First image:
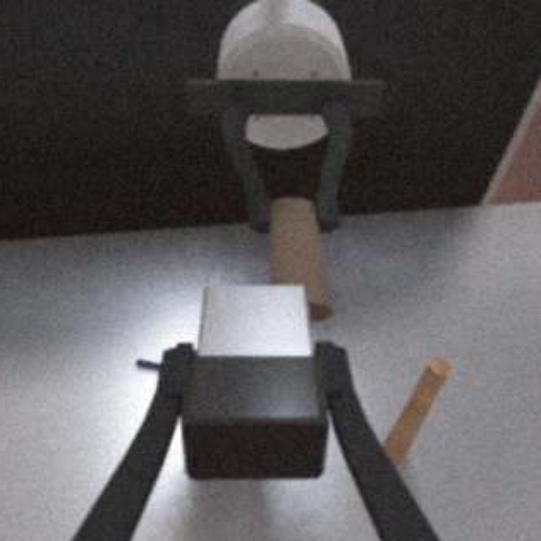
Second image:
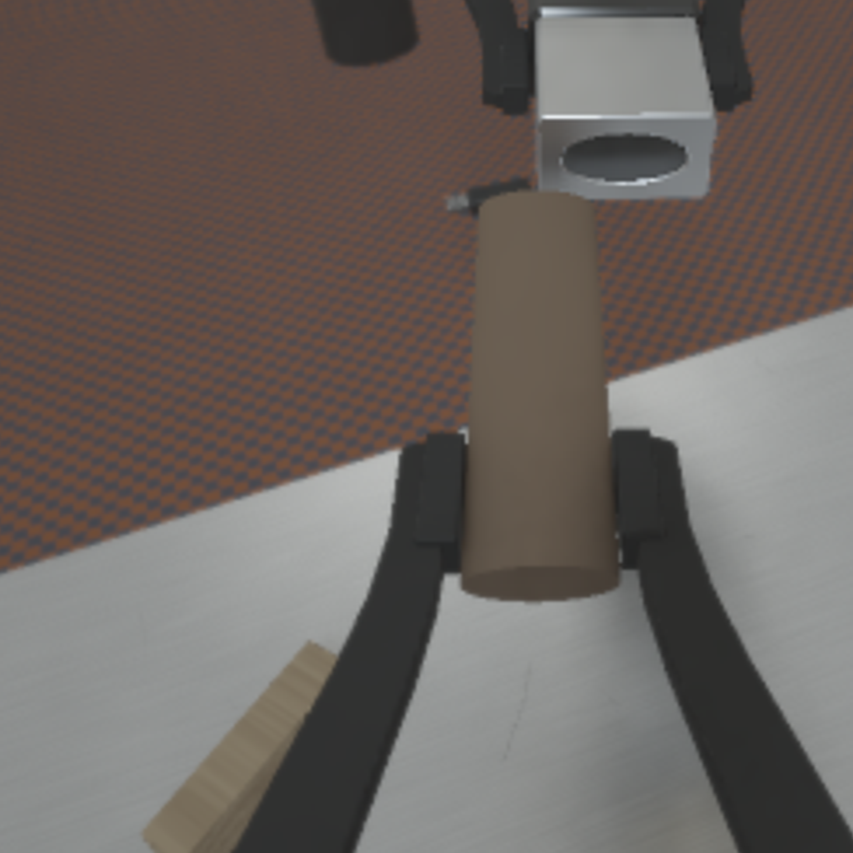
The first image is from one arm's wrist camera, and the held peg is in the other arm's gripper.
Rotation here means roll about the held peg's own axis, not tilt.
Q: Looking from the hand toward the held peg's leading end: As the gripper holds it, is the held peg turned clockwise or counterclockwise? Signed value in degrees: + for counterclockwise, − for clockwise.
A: 0
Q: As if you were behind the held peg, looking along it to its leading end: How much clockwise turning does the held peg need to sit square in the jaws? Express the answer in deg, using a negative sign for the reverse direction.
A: 0
